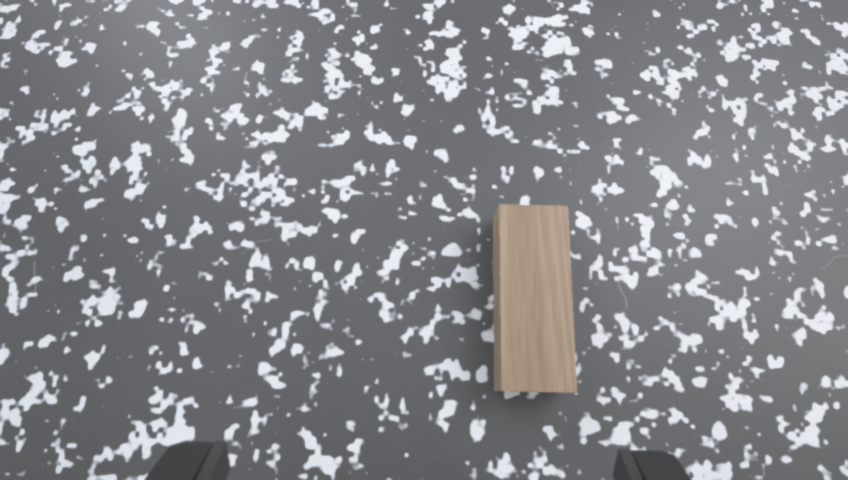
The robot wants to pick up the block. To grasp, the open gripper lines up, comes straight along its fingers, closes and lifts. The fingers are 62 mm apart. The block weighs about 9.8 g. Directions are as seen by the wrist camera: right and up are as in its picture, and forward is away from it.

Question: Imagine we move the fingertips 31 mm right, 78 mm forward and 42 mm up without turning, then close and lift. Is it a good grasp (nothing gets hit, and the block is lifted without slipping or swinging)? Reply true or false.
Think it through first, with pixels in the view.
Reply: Open fingertips: (422, 216) and (624, 219)
Their height above the table: 7 mm
Way in: clear.
The fingers overlap it by 13 mm from their tips.
Width at the pads: 19 mm
Once gripped, the pads press on it head-on.
Weight: about 9.8 g
Center of mass: (531, 298)
The pads can hold that.
Answer: true
